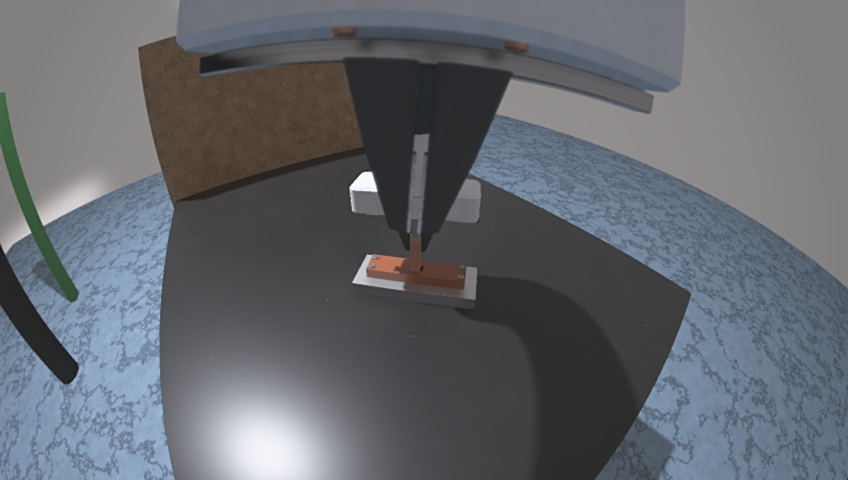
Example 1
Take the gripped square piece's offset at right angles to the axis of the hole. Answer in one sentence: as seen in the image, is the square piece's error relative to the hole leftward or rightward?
Its error is leftward.
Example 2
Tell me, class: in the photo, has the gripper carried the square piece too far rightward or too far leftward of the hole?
It has carried it too far leftward.
